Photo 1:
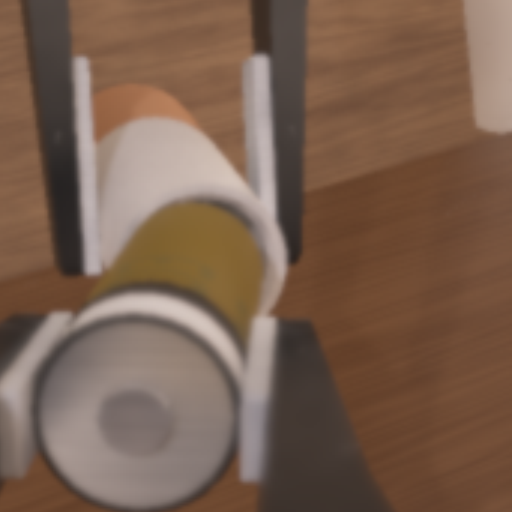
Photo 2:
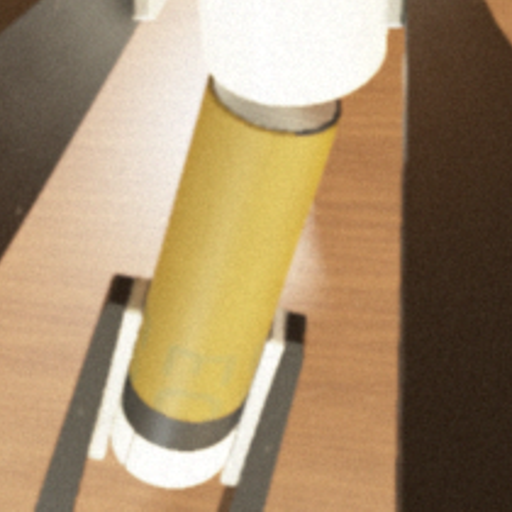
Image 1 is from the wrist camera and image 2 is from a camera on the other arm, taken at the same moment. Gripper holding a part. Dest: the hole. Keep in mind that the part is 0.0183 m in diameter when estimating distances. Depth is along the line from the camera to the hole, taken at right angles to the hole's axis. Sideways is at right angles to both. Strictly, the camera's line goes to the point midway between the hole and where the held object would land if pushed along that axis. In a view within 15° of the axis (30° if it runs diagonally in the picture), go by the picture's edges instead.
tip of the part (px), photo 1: (192, 272)
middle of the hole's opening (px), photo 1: (201, 268)
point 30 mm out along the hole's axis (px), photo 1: (253, 354)
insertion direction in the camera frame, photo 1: [-0.28, -0.41, 0.86]
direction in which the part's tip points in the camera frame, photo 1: [-0.03, -0.28, 0.96]
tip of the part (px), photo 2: (275, 91)
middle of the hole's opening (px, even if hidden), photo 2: (295, 44)
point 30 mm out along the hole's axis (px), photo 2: (300, 206)
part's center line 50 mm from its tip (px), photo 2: (192, 366)
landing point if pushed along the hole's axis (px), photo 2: (274, 52)
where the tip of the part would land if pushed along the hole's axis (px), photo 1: (183, 256)
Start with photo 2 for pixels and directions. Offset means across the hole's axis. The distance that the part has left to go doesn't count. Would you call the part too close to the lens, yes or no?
Yes
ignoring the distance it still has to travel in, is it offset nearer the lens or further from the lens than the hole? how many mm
nearer the lens, 1.6 mm
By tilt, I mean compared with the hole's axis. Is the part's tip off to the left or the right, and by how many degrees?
The right, 16°
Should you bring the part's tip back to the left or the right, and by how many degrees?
The left, 16°
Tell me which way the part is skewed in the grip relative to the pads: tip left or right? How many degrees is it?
0°
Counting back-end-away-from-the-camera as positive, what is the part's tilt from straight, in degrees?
-7 degrees
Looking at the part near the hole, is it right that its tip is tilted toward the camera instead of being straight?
No
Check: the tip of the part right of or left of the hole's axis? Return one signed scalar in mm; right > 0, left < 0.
-2.8
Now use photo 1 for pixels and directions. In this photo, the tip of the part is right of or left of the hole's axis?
left
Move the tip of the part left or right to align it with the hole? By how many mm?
right, 1.3 mm
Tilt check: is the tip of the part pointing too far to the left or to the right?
right
